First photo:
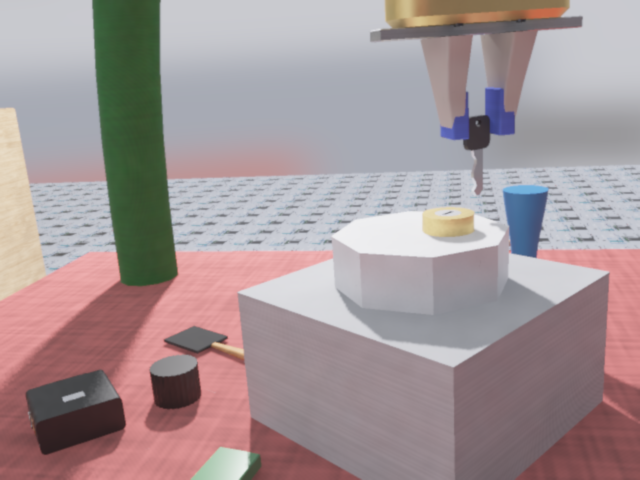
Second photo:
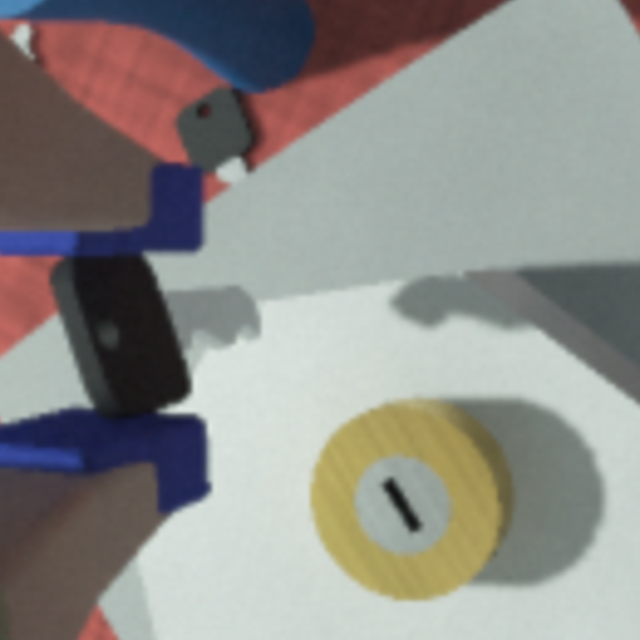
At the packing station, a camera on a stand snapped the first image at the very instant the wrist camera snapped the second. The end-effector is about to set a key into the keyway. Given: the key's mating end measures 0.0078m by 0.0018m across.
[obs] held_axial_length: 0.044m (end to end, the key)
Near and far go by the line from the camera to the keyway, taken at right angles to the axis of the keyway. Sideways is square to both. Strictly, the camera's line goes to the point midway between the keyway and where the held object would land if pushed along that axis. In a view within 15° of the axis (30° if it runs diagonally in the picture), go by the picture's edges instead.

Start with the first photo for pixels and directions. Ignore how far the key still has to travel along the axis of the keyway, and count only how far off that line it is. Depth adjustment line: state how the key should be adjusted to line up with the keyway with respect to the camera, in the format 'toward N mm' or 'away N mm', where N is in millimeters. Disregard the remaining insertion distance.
toward 29.0 mm
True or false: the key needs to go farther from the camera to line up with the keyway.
False
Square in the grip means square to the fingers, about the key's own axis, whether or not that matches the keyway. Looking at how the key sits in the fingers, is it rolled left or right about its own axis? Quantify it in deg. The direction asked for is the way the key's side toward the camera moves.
Right, 22°
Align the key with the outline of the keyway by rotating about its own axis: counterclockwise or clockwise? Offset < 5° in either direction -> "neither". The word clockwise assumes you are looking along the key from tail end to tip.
Counterclockwise
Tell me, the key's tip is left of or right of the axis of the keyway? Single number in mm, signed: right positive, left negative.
15.5
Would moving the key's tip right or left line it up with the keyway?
Left
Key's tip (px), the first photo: (476,194)
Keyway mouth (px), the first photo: (448,213)
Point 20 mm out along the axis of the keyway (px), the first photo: (447,175)
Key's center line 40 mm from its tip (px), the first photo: (476,123)
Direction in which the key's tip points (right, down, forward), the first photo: [0.07, 0.96, 0.28]
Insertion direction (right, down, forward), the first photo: [0.07, 0.96, 0.27]
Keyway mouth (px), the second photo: (402,505)
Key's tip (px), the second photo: (253,313)
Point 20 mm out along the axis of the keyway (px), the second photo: (352,540)
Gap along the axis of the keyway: 3.3 mm
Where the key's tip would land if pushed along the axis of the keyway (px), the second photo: (263,312)
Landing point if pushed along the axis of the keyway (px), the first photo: (477,200)
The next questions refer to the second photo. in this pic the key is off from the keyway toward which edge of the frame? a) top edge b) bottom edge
a
